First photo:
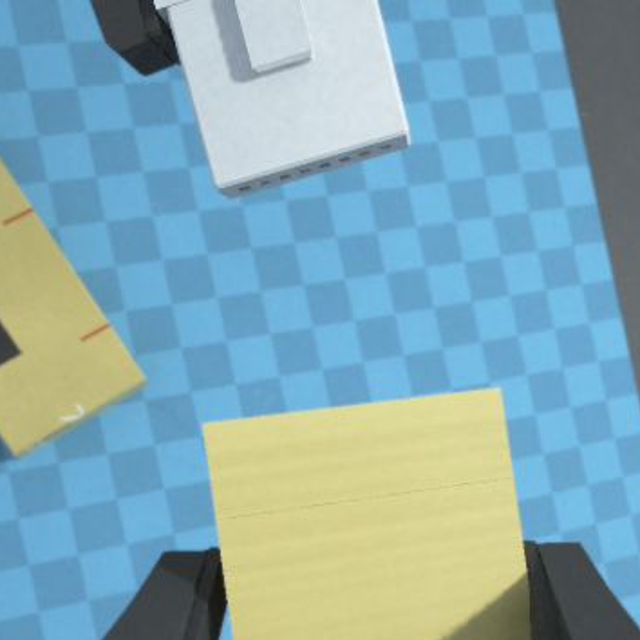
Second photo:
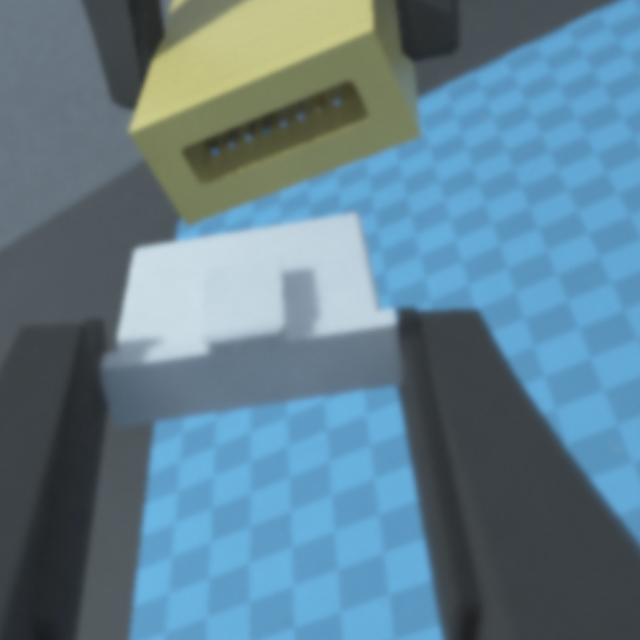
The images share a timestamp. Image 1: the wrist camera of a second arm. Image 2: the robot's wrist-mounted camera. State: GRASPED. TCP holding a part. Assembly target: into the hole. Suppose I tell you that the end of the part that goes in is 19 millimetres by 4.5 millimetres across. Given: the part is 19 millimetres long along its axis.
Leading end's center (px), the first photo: [314, 168]
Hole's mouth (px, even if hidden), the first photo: [347, 413]
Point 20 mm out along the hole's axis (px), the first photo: [318, 212]
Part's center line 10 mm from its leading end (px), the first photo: [287, 61]
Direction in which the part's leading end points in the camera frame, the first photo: [0.25, 0.96, 0.10]
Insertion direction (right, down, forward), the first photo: [0.14, 0.99, -0.01]
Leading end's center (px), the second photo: [250, 252]
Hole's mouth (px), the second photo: [274, 134]
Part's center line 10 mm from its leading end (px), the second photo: [251, 313]
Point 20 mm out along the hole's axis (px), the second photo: [262, 245]
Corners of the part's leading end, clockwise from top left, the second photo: [134, 247], [359, 210], [366, 258], [146, 293]
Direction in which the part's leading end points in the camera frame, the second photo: [-0.02, -0.49, 0.87]
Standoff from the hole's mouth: 24 mm
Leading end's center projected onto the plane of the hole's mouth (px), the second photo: [266, 120]
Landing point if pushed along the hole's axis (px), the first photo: [349, 411]
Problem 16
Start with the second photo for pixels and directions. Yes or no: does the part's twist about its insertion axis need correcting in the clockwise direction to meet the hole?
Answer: No
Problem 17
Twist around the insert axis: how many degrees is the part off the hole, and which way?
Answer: 16°, clockwise
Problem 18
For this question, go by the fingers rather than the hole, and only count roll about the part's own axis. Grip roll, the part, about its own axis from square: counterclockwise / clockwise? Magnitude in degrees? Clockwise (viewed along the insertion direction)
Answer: 8° counterclockwise
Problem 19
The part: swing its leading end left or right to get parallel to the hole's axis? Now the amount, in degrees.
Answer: 4° right
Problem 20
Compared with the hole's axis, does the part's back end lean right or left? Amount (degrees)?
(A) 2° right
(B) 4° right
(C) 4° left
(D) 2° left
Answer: B
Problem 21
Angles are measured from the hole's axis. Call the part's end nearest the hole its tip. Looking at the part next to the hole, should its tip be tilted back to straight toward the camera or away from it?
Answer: Its tip should be tilted back toward the camera.
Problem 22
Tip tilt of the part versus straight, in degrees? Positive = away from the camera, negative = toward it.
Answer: +8°
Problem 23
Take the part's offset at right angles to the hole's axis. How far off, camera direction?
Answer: 2 mm too close to the camera.
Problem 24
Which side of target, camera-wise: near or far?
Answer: Near.
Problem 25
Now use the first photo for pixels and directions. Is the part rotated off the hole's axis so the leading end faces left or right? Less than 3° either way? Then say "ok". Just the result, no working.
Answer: Right
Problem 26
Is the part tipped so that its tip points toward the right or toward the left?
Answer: Its tip points toward the right.
